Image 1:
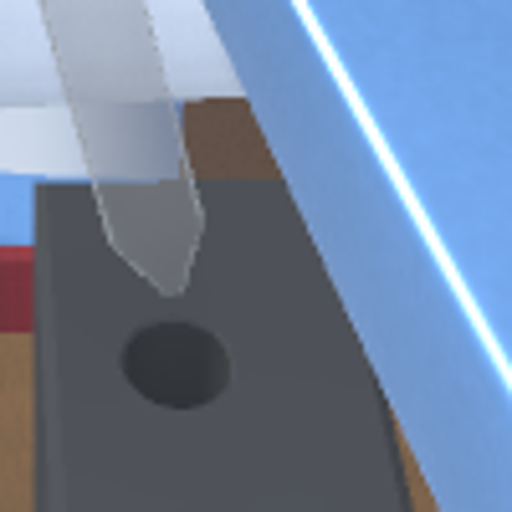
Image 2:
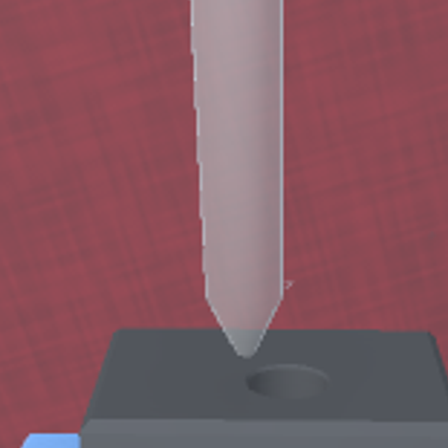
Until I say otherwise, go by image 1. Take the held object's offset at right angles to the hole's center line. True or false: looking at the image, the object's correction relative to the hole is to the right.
True
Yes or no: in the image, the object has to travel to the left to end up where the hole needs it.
No
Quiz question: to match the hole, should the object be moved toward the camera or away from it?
Toward it
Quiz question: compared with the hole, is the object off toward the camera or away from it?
Away from it
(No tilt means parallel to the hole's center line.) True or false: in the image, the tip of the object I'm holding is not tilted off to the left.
True
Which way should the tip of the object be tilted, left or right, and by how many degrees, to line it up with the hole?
Left, 13.2 degrees
